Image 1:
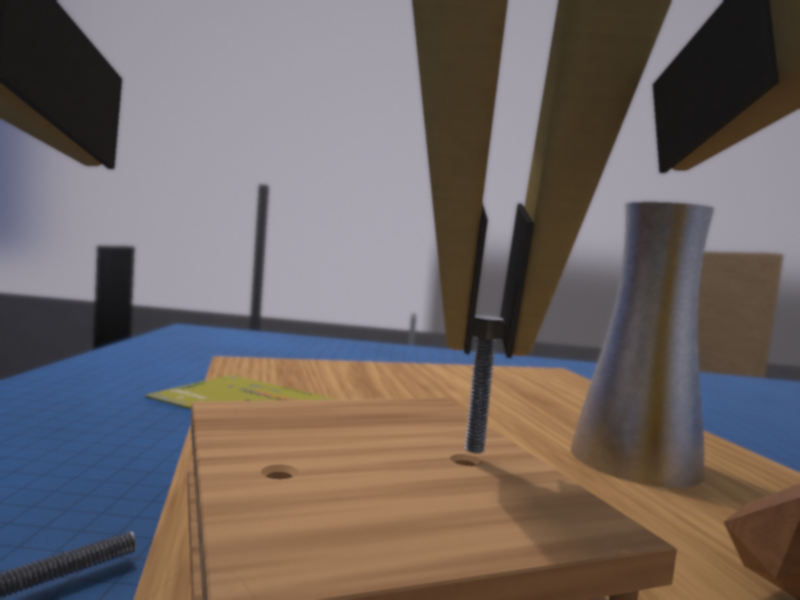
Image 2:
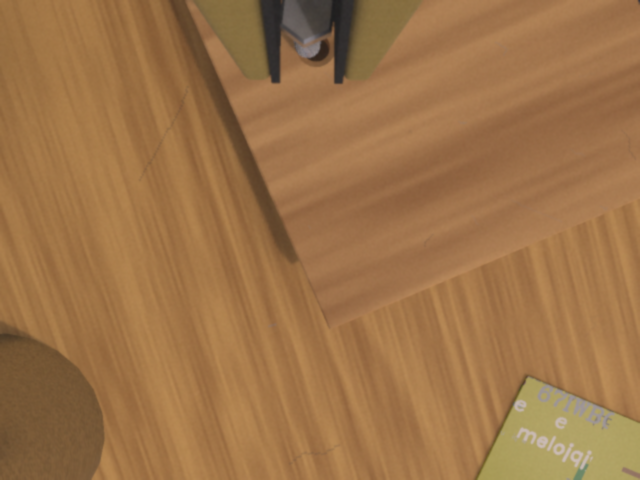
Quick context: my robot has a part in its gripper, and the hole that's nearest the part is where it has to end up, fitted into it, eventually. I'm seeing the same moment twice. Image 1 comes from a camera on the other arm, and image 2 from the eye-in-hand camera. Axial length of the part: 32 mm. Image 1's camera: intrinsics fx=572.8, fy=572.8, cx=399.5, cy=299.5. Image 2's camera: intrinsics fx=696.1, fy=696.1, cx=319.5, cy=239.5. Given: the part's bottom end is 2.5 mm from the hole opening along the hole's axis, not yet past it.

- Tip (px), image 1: (474, 450)
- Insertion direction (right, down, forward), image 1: [-0.09, 0.99, 0.10]
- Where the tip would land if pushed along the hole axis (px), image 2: (307, 46)
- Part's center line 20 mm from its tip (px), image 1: (482, 369)
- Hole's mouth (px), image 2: (316, 46)
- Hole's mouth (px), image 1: (466, 459)
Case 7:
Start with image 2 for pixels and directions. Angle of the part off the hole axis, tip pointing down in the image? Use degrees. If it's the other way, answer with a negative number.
0
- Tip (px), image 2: (307, 44)
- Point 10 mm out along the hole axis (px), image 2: (316, 38)
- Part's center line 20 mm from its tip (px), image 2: (307, 26)
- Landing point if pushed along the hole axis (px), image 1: (473, 460)
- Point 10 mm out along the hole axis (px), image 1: (470, 419)
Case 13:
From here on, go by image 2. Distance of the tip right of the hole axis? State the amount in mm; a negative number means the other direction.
-1.7
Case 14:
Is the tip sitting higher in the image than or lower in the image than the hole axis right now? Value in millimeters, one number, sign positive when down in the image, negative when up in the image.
0.0
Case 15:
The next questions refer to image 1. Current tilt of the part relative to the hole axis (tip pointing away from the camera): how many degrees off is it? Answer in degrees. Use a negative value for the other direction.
0
